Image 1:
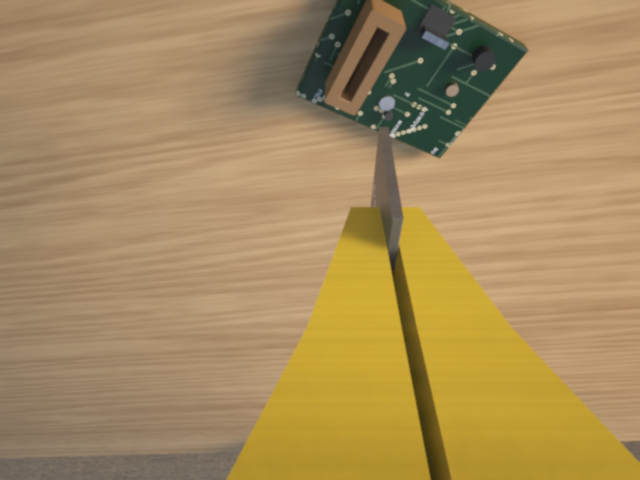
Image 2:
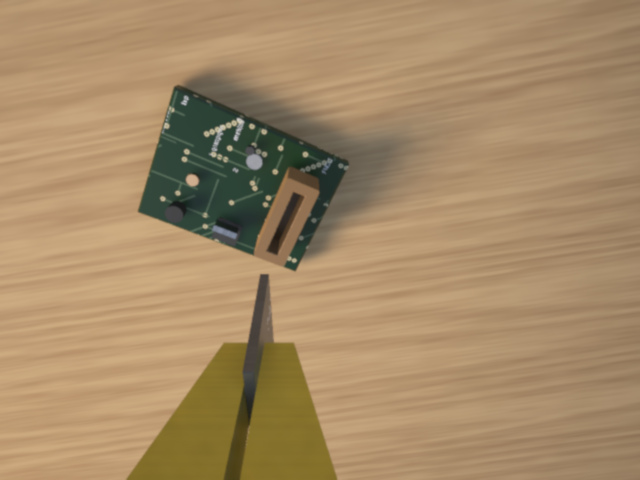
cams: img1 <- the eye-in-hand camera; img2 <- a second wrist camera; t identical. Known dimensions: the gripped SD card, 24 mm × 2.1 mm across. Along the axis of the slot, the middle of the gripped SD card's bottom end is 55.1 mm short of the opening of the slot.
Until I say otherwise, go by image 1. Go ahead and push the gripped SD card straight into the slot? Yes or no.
No. Twist the gripped SD card 25° clockwise, as seen from its back end. Shift the gripped SD card 1.5 mm left and 0.9 mm to the near side. Then push it straight in.
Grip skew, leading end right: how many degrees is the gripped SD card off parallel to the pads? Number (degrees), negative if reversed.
+2
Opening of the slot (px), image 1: (362, 67)
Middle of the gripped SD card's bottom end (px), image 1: (378, 169)
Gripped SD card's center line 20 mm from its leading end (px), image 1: (385, 223)
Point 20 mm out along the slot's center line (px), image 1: (365, 97)
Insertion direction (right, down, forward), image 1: [0.03, -0.73, 0.69]
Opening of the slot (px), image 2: (285, 224)
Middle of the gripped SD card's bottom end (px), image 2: (267, 312)
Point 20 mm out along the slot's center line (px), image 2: (282, 250)
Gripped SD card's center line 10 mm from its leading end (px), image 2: (264, 339)
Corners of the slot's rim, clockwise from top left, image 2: (293, 191), (305, 196), (277, 255), (266, 251)
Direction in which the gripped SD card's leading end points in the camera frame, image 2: [-0.02, -0.48, 0.88]
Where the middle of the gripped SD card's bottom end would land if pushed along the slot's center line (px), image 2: (280, 223)
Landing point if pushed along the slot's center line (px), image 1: (367, 69)
